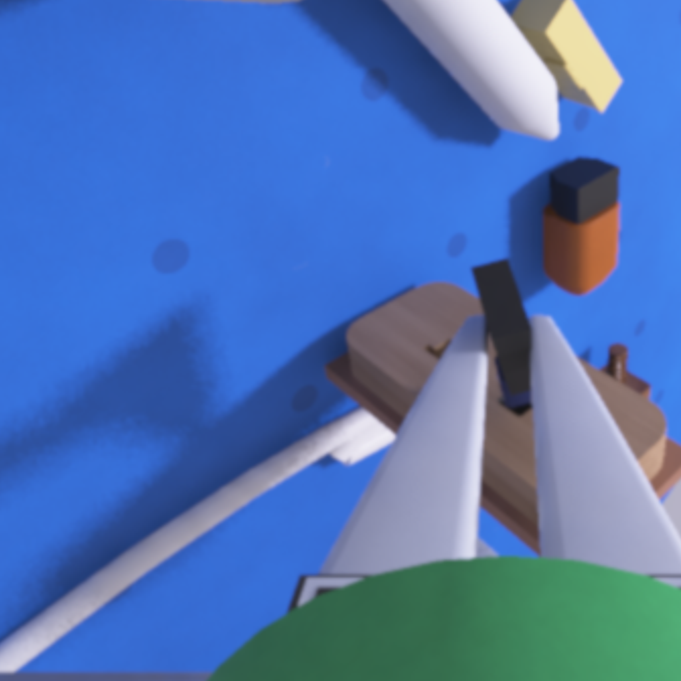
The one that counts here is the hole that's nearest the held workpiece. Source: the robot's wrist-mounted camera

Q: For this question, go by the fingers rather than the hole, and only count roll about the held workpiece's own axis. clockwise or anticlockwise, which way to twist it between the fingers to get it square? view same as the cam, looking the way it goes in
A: clockwise
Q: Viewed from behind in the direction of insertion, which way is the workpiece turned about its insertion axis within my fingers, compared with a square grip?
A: Anticlockwise
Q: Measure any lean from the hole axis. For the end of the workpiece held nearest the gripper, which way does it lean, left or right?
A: left
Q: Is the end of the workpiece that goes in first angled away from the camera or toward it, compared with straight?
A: away
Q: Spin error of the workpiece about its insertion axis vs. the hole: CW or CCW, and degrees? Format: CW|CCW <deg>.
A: CW 33
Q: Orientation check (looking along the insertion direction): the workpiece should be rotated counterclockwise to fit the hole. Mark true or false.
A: True
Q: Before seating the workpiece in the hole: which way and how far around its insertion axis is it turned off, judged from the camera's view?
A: clockwise 33°
